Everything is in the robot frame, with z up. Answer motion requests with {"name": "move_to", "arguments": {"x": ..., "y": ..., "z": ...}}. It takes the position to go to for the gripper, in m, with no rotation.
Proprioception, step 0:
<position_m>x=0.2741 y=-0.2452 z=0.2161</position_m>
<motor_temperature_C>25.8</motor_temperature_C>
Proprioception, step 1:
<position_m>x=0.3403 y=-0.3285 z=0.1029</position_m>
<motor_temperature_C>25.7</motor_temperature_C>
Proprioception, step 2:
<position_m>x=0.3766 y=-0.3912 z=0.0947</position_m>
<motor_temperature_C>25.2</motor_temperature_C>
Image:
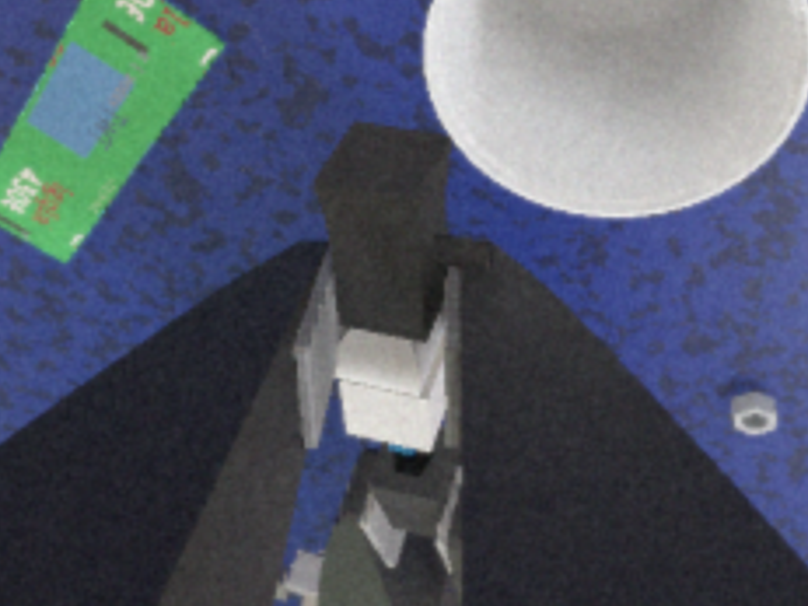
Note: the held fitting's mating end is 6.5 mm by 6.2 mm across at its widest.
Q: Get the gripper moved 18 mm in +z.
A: {"name": "move_to", "arguments": {"x": 0.3766, "y": -0.3912, "z": 0.1127}}
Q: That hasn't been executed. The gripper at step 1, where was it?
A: x=0.3403 y=-0.3285 z=0.1029
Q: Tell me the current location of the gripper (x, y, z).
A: x=0.3766 y=-0.3912 z=0.0947
